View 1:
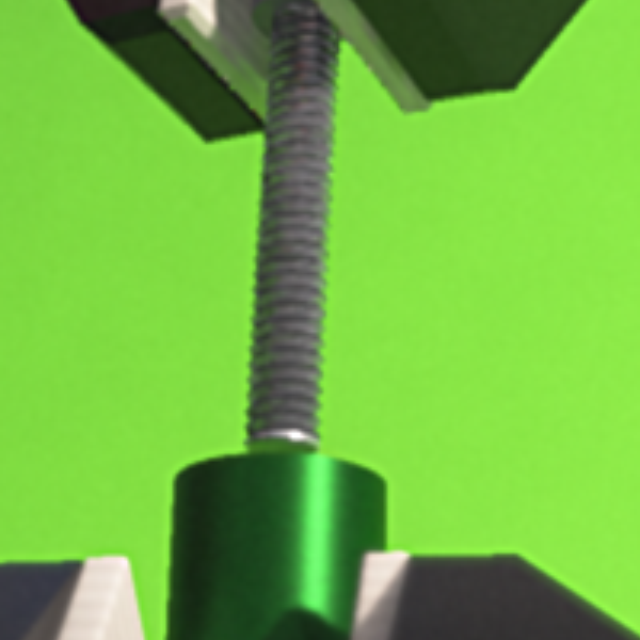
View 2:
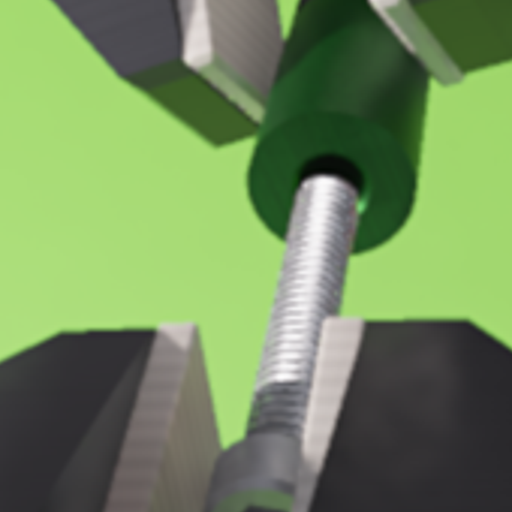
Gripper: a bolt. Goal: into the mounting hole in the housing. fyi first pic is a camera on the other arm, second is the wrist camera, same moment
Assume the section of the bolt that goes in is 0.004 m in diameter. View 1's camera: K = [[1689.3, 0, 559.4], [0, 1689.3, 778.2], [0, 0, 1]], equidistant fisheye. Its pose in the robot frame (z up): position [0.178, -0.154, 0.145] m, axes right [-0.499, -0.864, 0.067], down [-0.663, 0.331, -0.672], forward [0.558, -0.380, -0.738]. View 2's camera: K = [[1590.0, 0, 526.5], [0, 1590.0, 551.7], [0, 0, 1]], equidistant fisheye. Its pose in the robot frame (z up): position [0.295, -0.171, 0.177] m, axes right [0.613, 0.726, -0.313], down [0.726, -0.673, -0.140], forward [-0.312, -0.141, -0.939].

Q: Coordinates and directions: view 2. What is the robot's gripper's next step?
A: It's lined up and straight, so slide it straight in.
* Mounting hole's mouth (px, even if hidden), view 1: x=280, y=485
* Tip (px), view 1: x=282, y=450
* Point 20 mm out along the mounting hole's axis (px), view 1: x=299, y=135
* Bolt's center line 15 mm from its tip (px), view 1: x=295, y=186
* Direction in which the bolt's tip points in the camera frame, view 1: [0.00, 0.99, -0.13]
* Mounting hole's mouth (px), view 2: x=331, y=186
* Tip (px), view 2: x=328, y=202
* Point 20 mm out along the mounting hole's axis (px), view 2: x=292, y=385
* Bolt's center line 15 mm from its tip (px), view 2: x=299, y=349
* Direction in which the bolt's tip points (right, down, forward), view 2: [0.01, -0.70, 0.71]
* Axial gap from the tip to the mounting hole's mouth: 1.9 mm
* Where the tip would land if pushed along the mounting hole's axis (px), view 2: x=331, y=186
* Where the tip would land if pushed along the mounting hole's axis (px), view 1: x=280, y=485
